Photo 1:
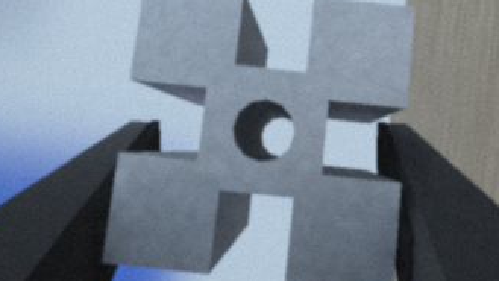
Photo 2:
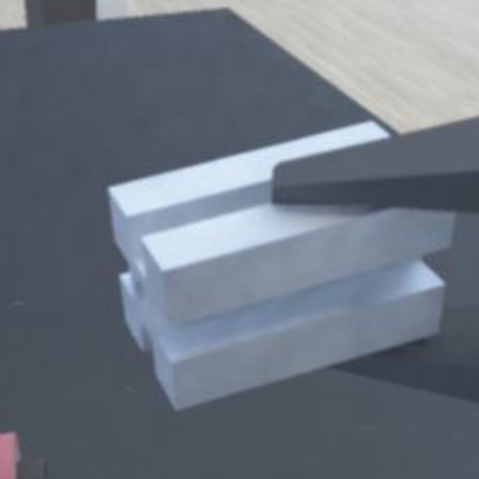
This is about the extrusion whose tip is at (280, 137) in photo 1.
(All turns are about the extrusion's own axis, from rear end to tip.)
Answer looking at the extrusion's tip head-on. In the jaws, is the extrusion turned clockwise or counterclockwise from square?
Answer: Counterclockwise
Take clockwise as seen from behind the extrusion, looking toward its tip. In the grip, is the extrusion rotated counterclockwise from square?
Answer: No
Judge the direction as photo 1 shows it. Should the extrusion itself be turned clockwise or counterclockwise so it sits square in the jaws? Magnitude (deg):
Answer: Counterclockwise, 6°
